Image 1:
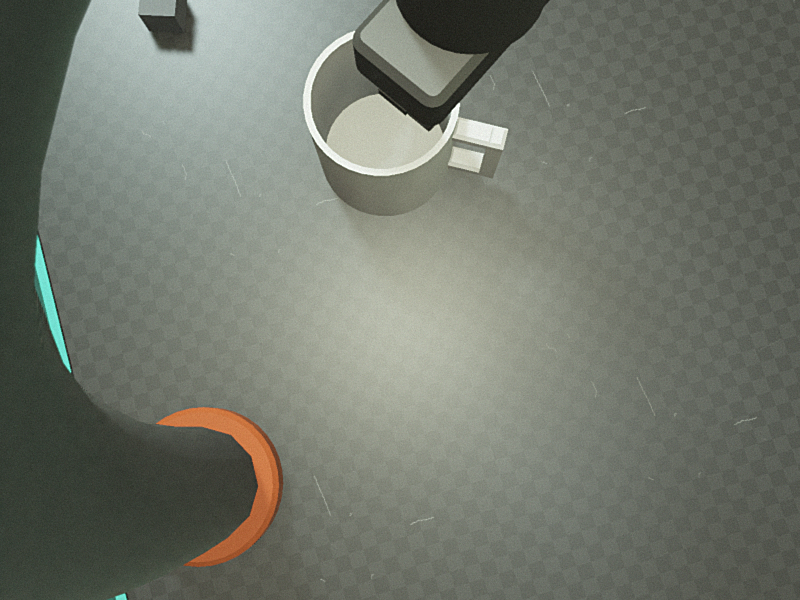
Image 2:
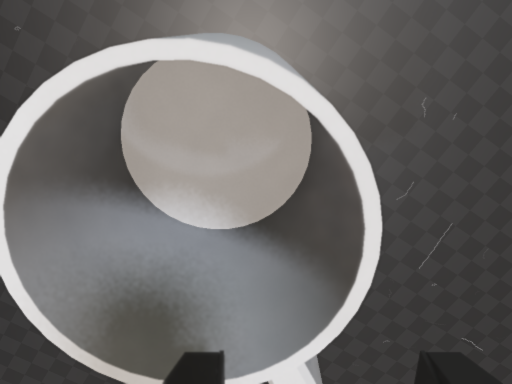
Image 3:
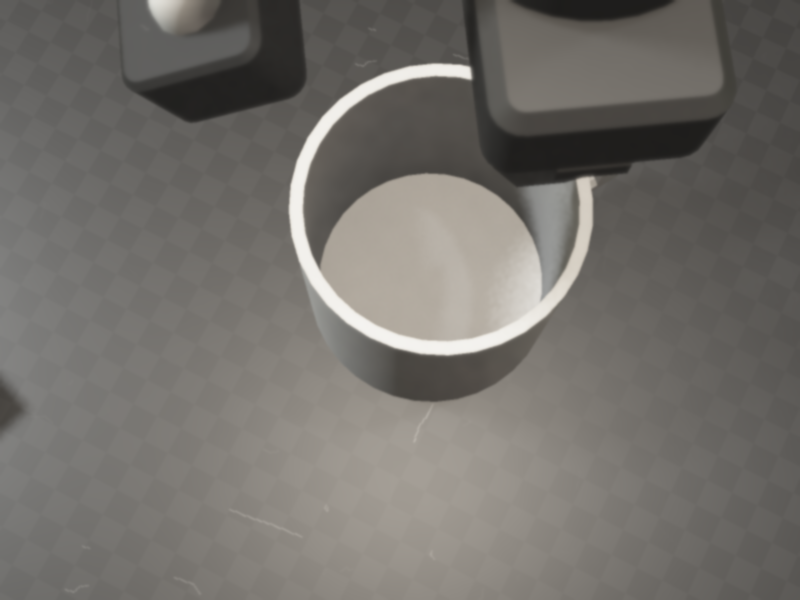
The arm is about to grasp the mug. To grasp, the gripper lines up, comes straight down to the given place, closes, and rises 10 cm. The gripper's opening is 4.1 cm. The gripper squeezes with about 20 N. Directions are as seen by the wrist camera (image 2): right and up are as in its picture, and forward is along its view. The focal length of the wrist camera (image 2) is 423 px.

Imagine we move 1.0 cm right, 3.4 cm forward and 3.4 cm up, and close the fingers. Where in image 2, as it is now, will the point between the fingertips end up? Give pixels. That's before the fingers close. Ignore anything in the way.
[336, 207]

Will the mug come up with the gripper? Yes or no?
Yes

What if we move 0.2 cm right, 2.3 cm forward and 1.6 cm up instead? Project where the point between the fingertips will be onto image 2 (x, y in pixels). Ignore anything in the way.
[316, 274]

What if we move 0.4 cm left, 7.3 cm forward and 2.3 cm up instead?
[281, 231]

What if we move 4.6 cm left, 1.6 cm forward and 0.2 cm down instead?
[128, 354]
